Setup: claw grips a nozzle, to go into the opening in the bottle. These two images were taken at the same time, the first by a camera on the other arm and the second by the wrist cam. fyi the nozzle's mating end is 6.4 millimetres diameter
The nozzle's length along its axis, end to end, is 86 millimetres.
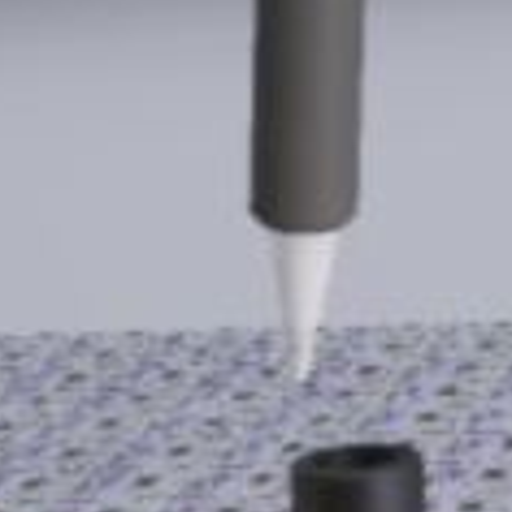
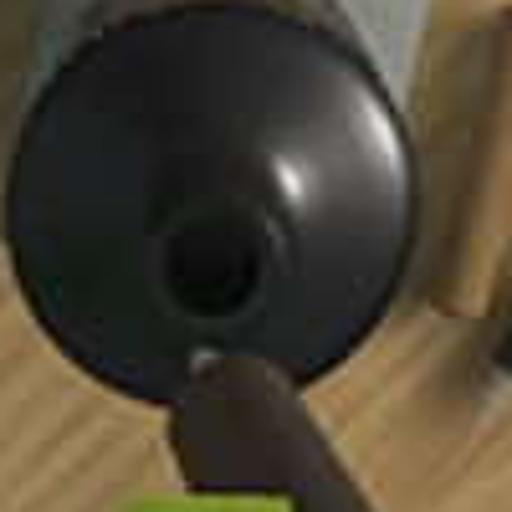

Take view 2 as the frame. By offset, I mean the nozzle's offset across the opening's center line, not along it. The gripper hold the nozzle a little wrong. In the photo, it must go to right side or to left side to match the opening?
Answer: Right side

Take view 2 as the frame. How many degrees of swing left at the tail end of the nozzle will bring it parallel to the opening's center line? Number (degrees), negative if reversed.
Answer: +10

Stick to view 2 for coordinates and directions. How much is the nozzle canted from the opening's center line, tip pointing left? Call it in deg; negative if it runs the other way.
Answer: +10

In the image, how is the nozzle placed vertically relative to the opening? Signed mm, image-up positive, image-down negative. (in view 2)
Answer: -5 mm

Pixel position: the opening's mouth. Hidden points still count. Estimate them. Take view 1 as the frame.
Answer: (356, 458)

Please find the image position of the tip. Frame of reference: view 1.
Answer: (298, 378)

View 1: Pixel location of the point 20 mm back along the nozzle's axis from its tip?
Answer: (304, 170)

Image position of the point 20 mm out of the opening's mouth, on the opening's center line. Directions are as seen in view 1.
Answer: (344, 246)

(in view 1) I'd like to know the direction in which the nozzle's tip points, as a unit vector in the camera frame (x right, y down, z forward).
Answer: [-0.06, 0.98, 0.19]

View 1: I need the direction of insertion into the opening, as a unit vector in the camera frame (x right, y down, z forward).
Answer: [0.04, 1.00, 0.06]

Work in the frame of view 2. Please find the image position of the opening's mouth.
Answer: (212, 268)

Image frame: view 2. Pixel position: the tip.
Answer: (199, 356)

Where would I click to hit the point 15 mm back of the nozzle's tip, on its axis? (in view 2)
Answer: (231, 416)

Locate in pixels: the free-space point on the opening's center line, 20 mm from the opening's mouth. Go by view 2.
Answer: (210, 334)

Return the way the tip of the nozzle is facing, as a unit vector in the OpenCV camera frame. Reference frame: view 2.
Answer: [-0.26, -0.01, 0.96]

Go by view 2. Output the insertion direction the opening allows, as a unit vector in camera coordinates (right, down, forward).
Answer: [-0.10, 0.00, 0.99]

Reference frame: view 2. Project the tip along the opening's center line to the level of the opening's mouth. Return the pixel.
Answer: (200, 327)

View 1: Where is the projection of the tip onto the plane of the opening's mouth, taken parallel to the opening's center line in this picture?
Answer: (303, 467)
